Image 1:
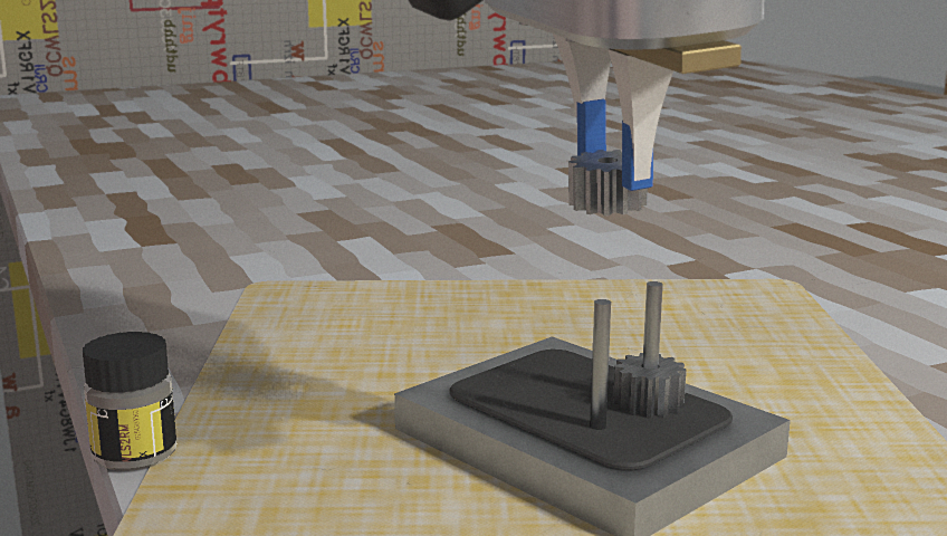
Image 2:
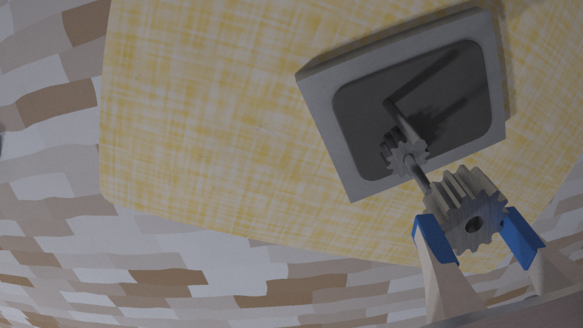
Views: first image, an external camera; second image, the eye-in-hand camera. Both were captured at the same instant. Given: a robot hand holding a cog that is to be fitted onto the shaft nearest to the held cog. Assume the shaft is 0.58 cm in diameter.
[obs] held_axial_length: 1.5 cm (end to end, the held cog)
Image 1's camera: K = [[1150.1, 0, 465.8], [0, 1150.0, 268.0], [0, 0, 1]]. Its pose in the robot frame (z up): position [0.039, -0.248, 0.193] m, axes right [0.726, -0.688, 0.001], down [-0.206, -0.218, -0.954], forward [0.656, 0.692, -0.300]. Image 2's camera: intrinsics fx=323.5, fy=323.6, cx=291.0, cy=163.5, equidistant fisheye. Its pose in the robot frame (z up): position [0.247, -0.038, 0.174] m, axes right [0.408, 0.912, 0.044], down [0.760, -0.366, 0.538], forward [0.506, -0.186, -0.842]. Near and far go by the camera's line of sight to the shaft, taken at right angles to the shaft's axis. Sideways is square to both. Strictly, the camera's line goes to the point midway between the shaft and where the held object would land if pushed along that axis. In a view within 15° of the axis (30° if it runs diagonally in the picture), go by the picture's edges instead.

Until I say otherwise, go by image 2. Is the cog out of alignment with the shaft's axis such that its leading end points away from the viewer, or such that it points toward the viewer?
Away

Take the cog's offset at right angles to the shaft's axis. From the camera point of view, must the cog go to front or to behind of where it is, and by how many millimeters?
To front, 1.1 mm
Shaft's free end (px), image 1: (602, 301)
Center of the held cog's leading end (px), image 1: (607, 203)
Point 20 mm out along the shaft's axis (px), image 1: (604, 245)
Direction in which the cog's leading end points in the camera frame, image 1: [0.05, 0.93, 0.37]
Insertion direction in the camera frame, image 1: [0.00, 0.95, 0.30]
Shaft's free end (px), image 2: (419, 145)
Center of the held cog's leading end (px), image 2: (456, 197)
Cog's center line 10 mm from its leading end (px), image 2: (468, 215)
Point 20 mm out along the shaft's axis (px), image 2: (439, 171)
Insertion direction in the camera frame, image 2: [-0.04, -0.54, 0.84]
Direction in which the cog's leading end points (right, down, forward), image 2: [0.01, -0.48, 0.88]
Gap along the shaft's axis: 34.6 mm
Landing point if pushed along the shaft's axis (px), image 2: (420, 147)
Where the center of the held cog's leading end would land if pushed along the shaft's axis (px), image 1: (604, 301)

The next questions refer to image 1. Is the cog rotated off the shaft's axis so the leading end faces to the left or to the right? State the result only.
Right

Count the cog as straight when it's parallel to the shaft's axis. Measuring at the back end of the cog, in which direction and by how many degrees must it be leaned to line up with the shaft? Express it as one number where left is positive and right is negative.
-2°
